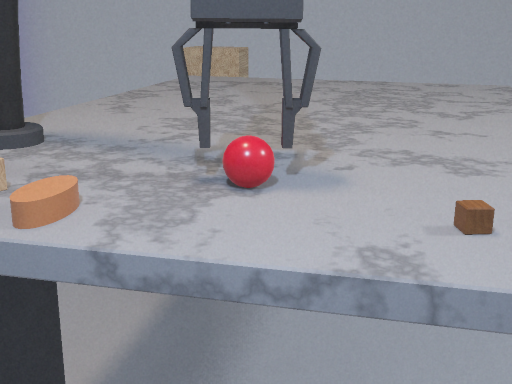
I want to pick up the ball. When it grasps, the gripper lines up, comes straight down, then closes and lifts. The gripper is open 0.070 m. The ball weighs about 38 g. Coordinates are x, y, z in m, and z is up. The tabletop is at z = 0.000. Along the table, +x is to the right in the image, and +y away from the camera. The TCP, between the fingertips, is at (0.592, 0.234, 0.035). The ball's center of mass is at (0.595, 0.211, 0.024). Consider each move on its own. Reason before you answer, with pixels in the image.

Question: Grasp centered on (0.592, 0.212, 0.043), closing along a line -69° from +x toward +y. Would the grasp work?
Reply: Open fingertips: (233, 135) and (259, 149)
Their height above the table: 0.043 m
Way in: clear.
The fingers overlap it by 0.006 m from their tips.
They meet a corner or a slope.
That's too steep for friction to hold.
Answer: No

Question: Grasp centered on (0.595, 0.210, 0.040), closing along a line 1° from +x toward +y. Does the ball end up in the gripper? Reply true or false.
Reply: Open fingertips: (211, 145) and (285, 145)
Their height above the table: 0.040 m
Way in: clear.
The fingers overlap it by 0.009 m from their tips.
They meet a corner or a slope.
That's too steep for friction to hold.
Answer: false

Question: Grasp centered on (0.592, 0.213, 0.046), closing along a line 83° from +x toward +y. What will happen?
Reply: Open fingertips: (239, 146) and (250, 132)
Their height above the table: 0.046 m
Way in: clear.
The fingers overlap it by 0.003 m from their tips.
They meet a corner or a slope.
That's too steep for friction to hold.
Answer: It slips out of the fingers as they lift.

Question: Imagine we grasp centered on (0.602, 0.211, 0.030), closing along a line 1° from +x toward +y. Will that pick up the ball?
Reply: Open fingertips: (218, 156) and (292, 156)
Their height above the table: 0.030 m
Way in: clear.
The fingers overlap it by 0.020 m from their tips.
Width at the pads: 0.048 m
Once gripped, the pads press on it about 10° from head-on.
Weight: about 38 g
Center of mass: (248, 161), 0.000 m horizontally from the middle of where it's gripped
The pads can hold that.
Answer: Yes

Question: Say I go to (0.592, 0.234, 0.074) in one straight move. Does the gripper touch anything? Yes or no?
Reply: Path of the gripper's tip: (246, 146) to (246, 106)
Height above the table: 0.035 m to 0.074 m
Nothing is in the way.
Answer: No

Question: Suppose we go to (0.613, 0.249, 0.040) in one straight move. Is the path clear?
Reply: Path of the gripper's tip: (246, 146) to (267, 137)
Height above the table: 0.035 m to 0.040 m
Nothing is in the way.
Answer: Yes

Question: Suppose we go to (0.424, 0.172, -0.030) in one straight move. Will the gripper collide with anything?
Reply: Path of the gripper's tip: (246, 146) to (59, 228)
Height above the table: 0.035 m to -0.030 m
After 0.013 m, a finger hits the ball at (270, 153).
Answer: Yes

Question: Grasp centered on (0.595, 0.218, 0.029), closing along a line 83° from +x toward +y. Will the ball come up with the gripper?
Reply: Open fingertips: (243, 163) and (253, 148)
Their height above the table: 0.029 m
Way in: clear.
The fingers overlap it by 0.020 m from their tips.
Width at the pads: 0.048 m
Once gripped, the pads press on it about 10° from head-on.
Weight: about 38 g
Center of mass: (248, 161), 0.001 m horizontally from the middle of where it's gripped
The pads can hold that.
Answer: Yes.
